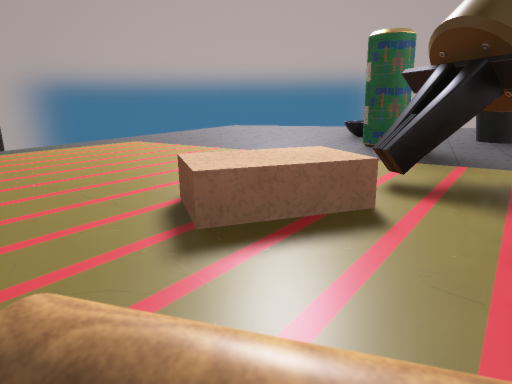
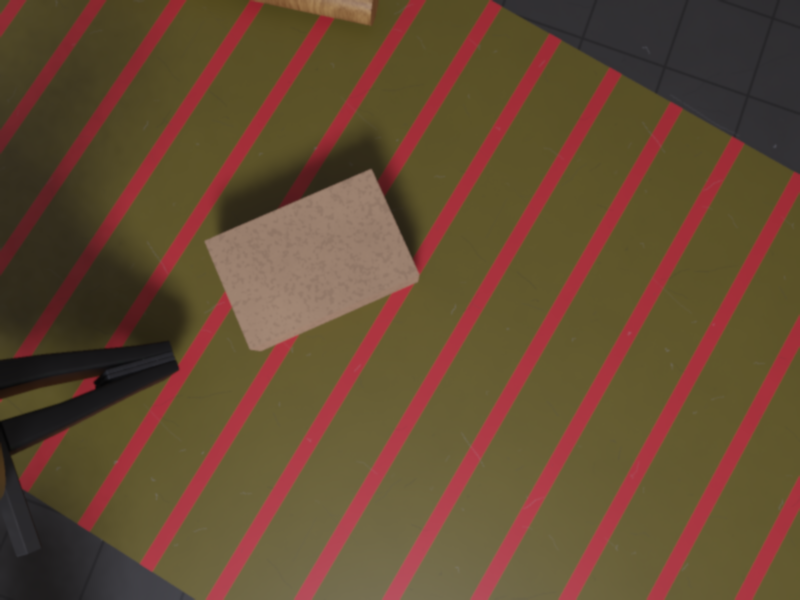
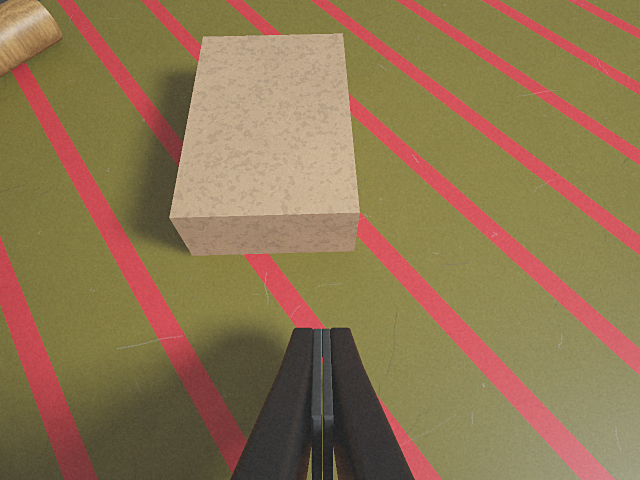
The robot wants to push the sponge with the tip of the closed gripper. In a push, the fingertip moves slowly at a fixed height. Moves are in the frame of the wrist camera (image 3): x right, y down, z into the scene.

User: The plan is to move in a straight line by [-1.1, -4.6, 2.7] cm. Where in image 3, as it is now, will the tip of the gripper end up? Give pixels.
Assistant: [289, 207]

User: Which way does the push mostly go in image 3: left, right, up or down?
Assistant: up

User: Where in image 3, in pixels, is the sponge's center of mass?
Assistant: [273, 136]

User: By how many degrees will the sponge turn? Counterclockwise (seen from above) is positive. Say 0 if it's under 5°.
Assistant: 0
